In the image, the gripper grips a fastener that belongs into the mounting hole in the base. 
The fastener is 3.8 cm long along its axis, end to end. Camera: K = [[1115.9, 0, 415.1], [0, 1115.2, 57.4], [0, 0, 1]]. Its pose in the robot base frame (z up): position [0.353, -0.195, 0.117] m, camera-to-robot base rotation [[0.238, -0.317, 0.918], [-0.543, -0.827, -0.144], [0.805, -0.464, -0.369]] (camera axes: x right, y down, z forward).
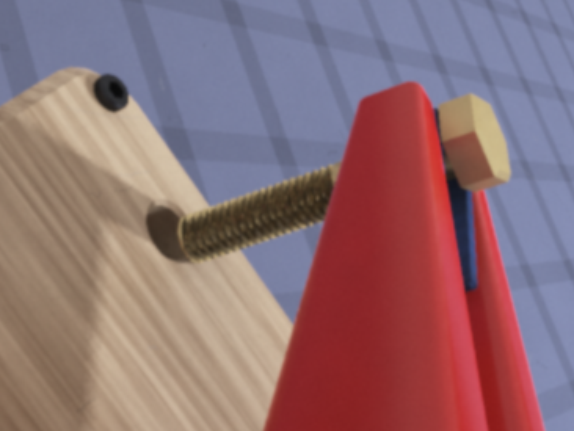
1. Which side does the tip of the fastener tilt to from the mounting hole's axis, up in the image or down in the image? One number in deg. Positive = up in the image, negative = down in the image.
+9

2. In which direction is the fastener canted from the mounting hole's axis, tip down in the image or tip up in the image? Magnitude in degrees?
up, 9°

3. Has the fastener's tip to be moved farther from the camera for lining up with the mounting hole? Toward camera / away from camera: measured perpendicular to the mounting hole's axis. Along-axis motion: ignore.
no

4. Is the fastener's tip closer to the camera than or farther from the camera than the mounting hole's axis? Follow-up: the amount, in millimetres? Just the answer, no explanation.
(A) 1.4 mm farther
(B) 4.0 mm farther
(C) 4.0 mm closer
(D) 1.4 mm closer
A

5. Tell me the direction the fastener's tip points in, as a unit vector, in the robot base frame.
[-0.09, 0.18, -0.98]

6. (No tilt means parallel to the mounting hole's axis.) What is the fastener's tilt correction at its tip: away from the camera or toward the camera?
The tip needs 7° away from the camera.

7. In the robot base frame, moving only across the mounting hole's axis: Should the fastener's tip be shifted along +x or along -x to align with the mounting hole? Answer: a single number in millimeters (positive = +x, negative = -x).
-1.0

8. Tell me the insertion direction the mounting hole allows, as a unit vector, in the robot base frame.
[0.00, 0.00, -1.00]

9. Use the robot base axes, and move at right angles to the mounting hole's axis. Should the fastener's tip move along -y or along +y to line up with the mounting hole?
+y

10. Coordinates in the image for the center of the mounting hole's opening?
(171, 230)

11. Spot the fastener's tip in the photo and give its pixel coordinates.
(190, 239)

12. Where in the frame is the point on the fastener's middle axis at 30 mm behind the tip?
(425, 159)

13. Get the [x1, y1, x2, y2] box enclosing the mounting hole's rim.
[149, 203, 192, 258]

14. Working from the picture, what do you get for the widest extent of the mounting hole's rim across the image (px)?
60 px

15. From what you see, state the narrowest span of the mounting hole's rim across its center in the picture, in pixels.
37 px

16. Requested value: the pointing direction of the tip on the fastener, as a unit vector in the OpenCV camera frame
[-0.91, 0.33, 0.25]

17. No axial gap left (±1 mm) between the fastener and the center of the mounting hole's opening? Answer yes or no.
yes

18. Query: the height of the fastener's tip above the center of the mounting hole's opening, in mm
0.7 mm

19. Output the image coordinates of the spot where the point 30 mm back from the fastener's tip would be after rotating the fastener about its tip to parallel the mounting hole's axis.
(396, 125)

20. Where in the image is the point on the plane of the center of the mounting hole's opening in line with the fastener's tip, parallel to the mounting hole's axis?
(186, 242)

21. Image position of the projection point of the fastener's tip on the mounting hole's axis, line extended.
(175, 228)
